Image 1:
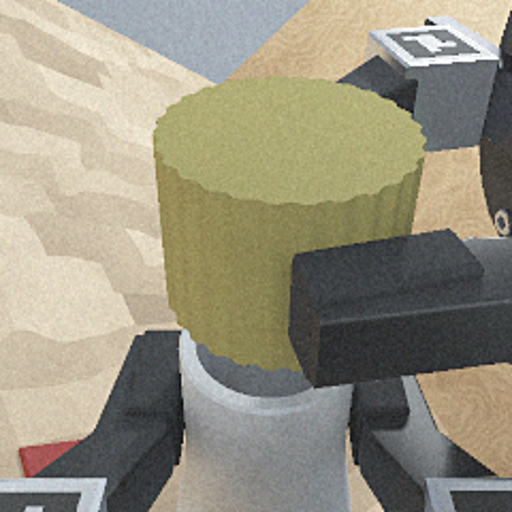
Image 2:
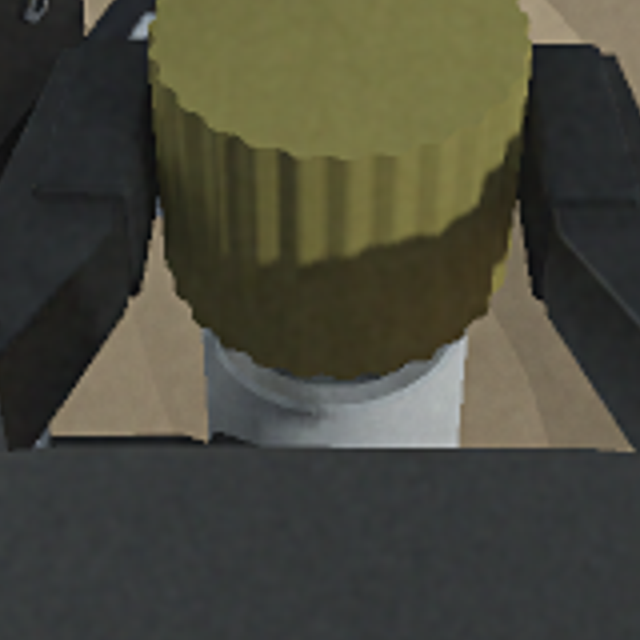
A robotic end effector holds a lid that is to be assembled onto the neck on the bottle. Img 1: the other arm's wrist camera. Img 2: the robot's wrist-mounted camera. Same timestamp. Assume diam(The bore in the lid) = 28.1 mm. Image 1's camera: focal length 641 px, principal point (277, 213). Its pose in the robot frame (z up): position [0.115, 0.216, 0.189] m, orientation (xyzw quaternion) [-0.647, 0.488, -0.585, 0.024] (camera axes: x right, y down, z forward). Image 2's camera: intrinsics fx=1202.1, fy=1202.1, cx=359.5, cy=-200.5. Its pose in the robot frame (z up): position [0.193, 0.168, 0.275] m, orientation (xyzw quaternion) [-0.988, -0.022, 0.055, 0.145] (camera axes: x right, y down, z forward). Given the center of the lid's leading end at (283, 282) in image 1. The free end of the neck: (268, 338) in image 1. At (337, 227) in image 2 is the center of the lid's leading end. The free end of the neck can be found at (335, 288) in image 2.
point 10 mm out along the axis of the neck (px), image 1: (269, 288)
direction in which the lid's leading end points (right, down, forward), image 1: [-0.03, 0.82, 0.57]
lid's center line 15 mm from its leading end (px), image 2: (339, 104)
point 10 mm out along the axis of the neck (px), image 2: (336, 215)
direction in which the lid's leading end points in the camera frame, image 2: [-0.02, 0.89, 0.46]
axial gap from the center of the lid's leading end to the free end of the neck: 10.4 mm
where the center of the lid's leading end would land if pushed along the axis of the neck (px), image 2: (336, 305)
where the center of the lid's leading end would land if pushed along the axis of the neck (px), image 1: (280, 335)

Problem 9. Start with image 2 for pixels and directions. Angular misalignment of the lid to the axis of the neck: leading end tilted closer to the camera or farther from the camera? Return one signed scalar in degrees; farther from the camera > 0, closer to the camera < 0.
0

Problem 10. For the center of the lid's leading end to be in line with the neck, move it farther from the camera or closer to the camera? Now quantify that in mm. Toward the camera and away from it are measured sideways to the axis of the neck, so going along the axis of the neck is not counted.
2.0 mm farther

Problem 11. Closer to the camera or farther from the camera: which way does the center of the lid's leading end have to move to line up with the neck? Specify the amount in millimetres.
2.0 mm farther

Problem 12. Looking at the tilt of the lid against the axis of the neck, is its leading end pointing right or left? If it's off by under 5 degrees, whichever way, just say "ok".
ok

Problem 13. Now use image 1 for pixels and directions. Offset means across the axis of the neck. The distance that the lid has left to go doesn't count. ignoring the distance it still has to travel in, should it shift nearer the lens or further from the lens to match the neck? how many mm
nearer the lens, 0.7 mm

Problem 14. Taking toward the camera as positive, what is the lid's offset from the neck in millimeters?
-0.7 mm
